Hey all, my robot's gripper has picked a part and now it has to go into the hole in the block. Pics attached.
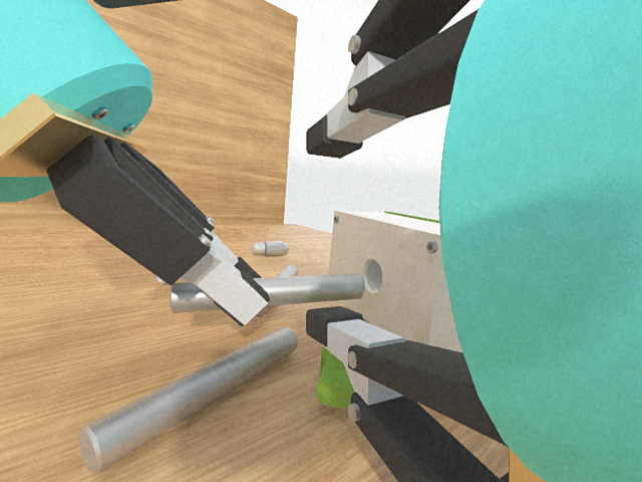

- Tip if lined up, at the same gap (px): (356, 276)
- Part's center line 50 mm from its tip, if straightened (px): (265, 291)
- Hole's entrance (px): (372, 275)
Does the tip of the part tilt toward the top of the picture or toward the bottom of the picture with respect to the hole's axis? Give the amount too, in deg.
0 degrees
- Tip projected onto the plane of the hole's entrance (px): (375, 284)
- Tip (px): (359, 285)
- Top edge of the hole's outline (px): (370, 261)
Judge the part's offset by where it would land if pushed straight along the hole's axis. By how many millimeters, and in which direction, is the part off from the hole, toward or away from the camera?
2.8 mm toward the camera
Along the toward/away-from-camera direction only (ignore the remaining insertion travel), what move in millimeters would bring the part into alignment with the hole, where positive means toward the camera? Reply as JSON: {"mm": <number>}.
{"mm": -2.8}
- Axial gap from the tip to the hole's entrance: 0.98 cm
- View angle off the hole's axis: 56 degrees
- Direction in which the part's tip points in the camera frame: [0.95, -0.02, 0.30]
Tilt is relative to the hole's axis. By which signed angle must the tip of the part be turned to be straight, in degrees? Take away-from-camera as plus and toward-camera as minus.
+8°
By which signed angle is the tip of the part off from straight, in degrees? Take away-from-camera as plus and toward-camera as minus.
-8°
